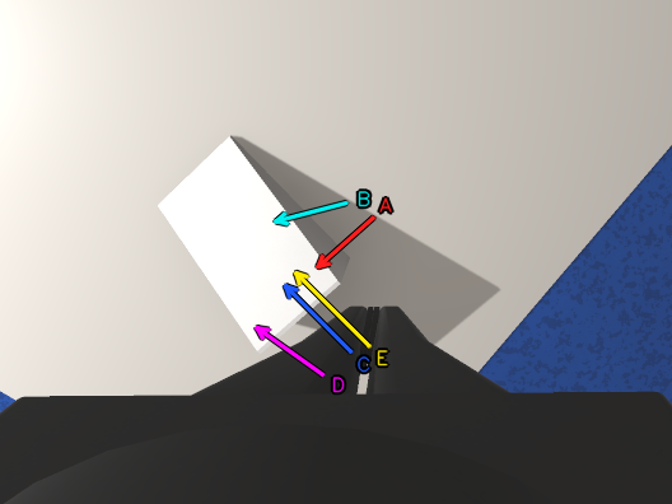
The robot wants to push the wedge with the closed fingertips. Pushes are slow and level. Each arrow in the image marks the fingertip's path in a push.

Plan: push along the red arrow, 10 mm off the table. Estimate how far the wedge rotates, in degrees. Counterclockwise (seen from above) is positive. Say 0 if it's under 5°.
-21
